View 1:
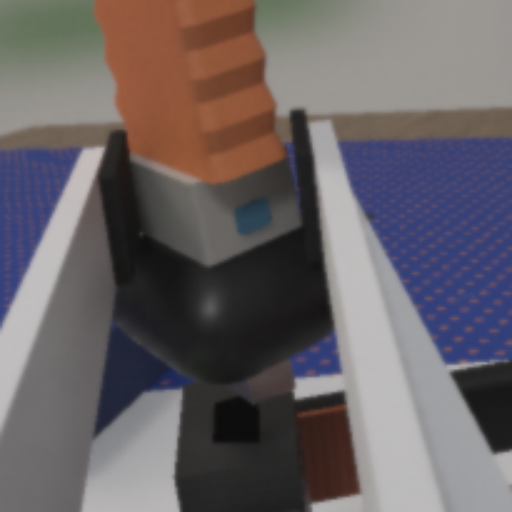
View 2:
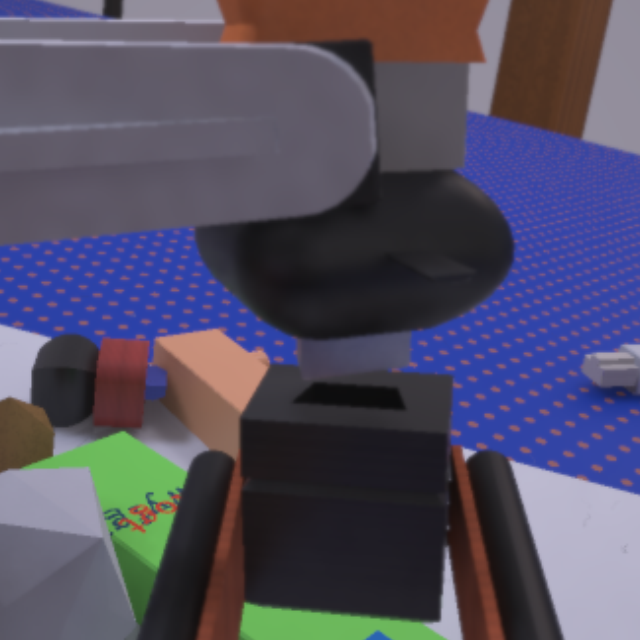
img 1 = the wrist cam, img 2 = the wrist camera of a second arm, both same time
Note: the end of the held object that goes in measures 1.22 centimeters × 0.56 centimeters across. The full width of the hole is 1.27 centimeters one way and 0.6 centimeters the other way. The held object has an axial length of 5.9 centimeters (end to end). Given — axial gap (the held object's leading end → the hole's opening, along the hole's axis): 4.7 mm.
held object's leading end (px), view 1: [253, 383]
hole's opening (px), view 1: [236, 419]
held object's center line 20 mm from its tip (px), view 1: [221, 238]
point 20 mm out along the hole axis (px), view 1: [212, 275]
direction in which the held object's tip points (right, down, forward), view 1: [0.19, 0.97, 0.17]
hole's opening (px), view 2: [352, 395]
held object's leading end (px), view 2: [346, 365]
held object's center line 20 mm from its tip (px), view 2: [350, 178]
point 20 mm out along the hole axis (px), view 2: [353, 219]
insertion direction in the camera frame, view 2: [-0.01, 0.96, 0.28]
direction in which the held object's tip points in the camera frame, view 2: [-0.02, 0.97, 0.23]
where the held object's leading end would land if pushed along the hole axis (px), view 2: [346, 406]
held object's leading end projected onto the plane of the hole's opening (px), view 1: [258, 416]

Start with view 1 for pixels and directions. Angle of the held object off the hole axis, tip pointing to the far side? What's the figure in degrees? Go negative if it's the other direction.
-1

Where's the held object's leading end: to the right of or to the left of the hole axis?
right

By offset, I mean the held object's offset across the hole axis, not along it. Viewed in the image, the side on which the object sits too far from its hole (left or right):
Right

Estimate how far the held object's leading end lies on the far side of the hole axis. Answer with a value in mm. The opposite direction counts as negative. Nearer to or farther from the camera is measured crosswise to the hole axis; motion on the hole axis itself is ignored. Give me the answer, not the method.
-0.5

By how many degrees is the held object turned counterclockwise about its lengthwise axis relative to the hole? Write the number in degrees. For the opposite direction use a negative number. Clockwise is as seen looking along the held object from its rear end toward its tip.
+31

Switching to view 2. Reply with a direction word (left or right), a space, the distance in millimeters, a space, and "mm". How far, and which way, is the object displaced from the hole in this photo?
left 0.6 mm

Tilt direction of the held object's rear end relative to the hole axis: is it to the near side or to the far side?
far side

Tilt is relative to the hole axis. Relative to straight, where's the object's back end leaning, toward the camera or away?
It's leaning away from the camera.
